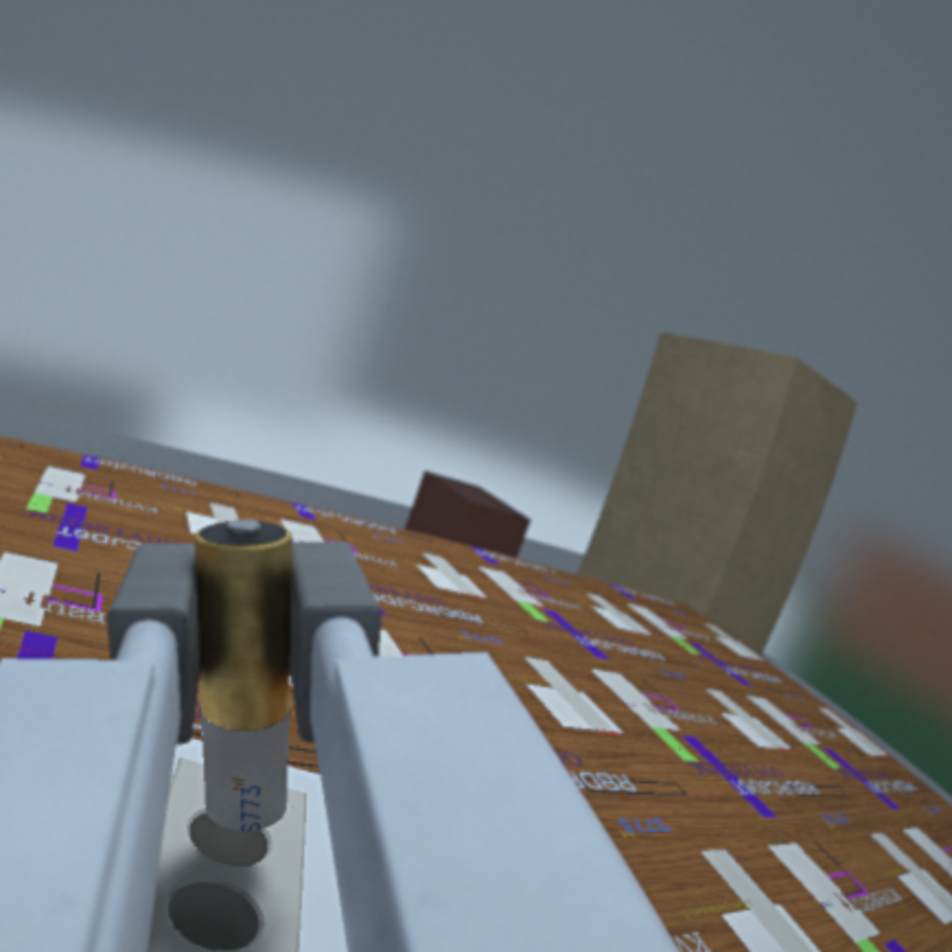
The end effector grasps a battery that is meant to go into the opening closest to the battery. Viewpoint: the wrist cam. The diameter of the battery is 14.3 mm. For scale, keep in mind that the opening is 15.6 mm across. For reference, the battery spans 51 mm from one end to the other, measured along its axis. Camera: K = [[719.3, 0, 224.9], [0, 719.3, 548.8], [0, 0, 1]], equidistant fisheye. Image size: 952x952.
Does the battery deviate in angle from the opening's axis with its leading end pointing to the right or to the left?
Right
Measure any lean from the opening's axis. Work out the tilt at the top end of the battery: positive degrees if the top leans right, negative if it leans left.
-16°
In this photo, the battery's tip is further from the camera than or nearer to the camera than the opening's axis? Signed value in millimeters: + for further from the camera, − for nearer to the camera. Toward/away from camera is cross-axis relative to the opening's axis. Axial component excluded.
-5
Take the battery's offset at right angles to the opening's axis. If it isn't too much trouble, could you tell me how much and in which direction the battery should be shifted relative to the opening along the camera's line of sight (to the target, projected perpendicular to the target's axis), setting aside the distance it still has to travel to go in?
5 mm away from the camera
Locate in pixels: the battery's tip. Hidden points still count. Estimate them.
[246, 807]
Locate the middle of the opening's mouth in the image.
[229, 835]
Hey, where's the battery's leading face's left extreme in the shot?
[206, 801]
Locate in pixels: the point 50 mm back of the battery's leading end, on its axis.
[243, 531]
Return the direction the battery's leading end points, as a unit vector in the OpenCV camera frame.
[0.02, 0.95, 0.30]
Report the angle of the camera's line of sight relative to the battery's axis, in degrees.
52°
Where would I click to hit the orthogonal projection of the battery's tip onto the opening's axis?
[246, 791]
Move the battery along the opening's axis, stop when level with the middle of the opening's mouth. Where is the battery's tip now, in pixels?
[229, 852]
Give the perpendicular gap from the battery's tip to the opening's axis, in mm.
5 mm
